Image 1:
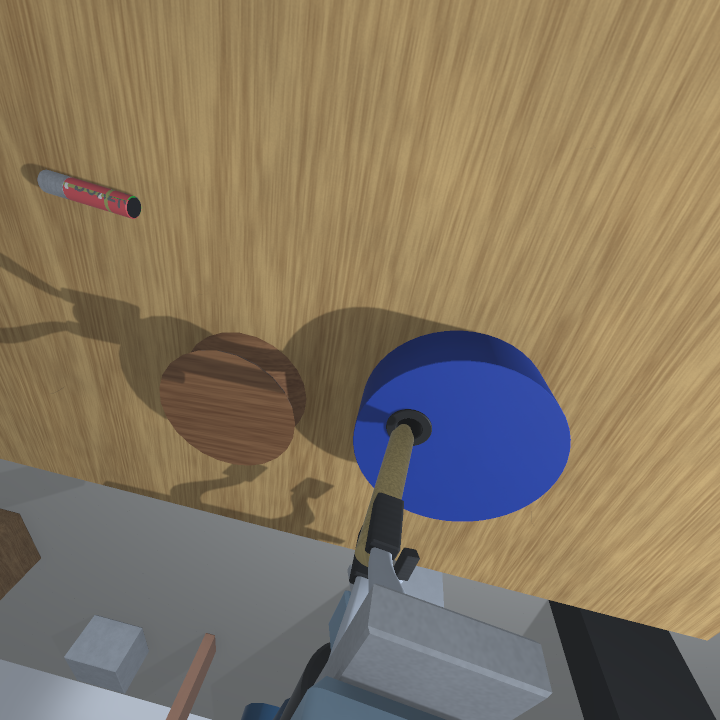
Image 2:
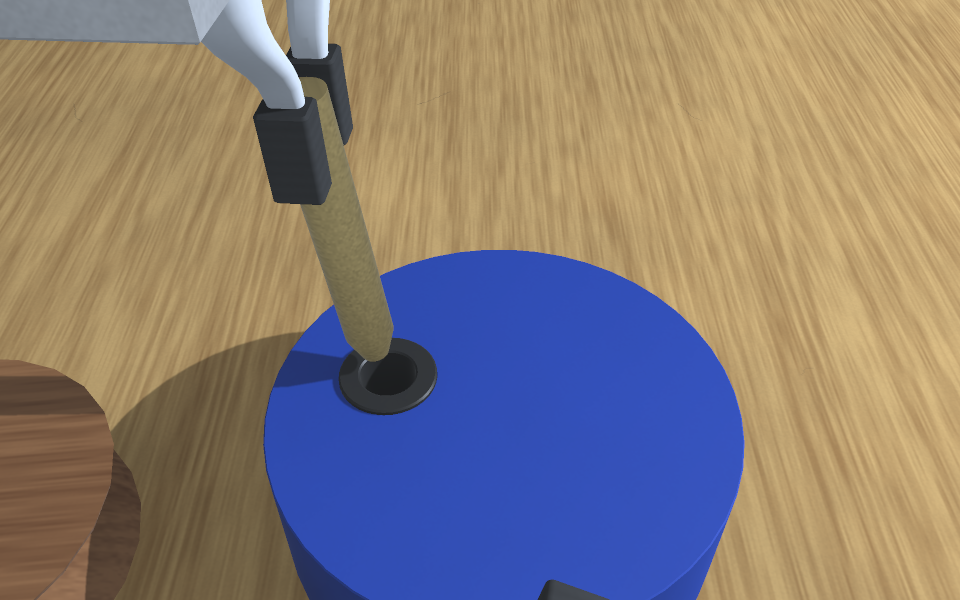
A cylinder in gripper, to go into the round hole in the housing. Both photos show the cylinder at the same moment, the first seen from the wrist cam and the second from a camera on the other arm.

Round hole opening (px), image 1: [408, 429]
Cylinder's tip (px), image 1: [404, 429]
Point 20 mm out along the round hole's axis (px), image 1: [407, 458]
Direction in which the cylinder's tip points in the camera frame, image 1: [0.27, -0.43, 0.86]
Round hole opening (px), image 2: [387, 372]
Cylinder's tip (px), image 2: [375, 351]
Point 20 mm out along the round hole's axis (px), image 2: [380, 310]
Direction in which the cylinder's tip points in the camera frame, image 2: [0.12, 0.71, 0.69]
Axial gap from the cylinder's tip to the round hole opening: 4.3 mm
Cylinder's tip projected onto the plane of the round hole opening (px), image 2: [377, 363]
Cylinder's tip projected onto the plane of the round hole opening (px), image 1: [404, 423]

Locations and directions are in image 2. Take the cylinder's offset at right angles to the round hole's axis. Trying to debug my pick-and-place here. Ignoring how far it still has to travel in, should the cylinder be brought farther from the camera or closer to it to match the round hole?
Closer

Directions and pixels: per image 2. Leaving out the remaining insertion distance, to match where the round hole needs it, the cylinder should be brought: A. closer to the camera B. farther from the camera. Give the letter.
A

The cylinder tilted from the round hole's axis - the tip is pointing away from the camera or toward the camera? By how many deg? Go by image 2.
Toward, 2 deg

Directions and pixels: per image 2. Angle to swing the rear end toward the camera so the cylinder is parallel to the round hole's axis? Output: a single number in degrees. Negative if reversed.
2
